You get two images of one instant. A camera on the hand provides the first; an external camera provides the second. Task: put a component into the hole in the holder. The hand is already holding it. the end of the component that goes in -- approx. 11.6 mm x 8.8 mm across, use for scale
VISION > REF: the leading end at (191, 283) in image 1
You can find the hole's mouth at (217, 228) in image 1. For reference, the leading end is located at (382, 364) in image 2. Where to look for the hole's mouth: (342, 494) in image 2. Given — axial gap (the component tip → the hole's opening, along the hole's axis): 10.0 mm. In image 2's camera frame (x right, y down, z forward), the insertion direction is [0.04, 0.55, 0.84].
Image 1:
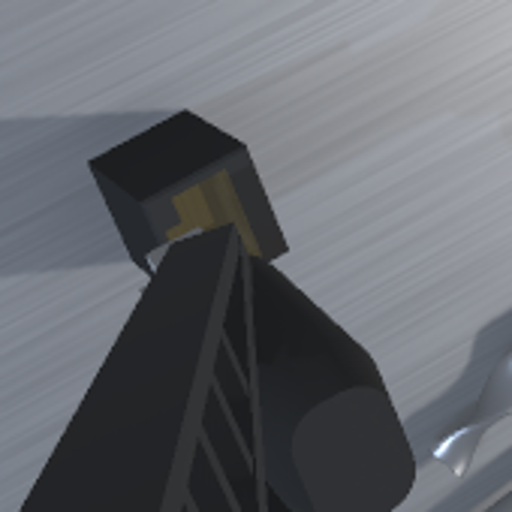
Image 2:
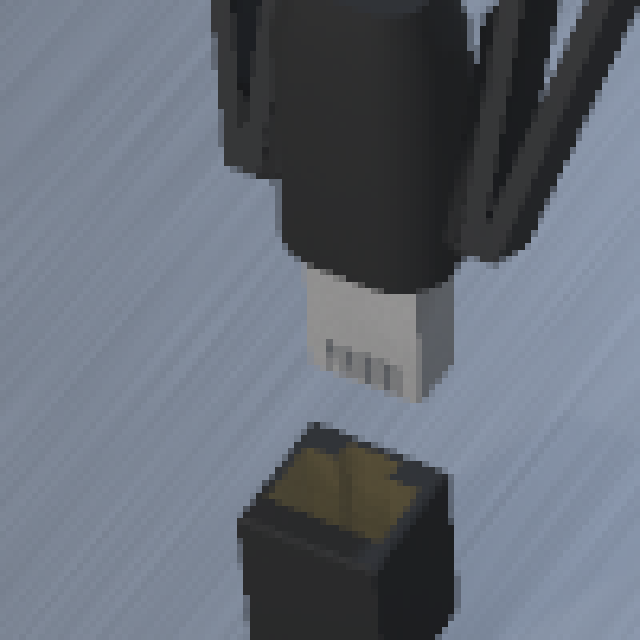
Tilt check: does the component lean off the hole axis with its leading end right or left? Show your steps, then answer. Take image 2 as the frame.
Leading end at (382, 364)
30 mm back along its center line: (373, 108)
If it were straight, that would be at (363, 121)
The difference has a component of 10.5 px right
At about 11.46 px/mm, that's 10.5 / 11.46 = 0.9 mm
Its back end leans asin(0.9 / 30) = 2° that way, so its leading end points left
Final answer: Left
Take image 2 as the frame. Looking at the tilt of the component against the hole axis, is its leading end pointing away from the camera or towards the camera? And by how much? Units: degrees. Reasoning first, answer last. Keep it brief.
If it were straight, the component would be seen about 44° from end-on
It's seen about 47° from end-on
Its back end leans 47 - 44 = 3° away from the camera, so its leading end points towards the camera
Final answer: 3° towards
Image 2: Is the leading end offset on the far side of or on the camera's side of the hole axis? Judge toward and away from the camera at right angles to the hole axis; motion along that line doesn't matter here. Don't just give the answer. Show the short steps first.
Image 2: leading end at (382, 364), hole at (342, 494)
Image 1: leading end at (191, 283), hole at (217, 228)
Let g be the gap along the axis, d the offset away from image 2's camera, and s the offset to the right in image 2
s ≈ 4.6 mm
In image 2 it looks 11.4 mm out along the axis: 0.68 g + 0.73 d = 11.4
In image 1 it looks 6.6 mm across the axis (down is positive): 1.0 d + 0.09 s = 6.6
Solving: g = 10.1 mm, d = 6.2 mm
Final answer: Far side
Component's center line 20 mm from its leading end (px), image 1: (254, 352)
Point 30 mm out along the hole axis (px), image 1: (331, 310)
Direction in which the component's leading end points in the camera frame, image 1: [-0.36, -0.29, 0.89]
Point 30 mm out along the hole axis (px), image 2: (322, 260)
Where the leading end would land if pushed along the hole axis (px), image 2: (388, 440)
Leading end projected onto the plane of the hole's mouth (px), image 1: (158, 257)
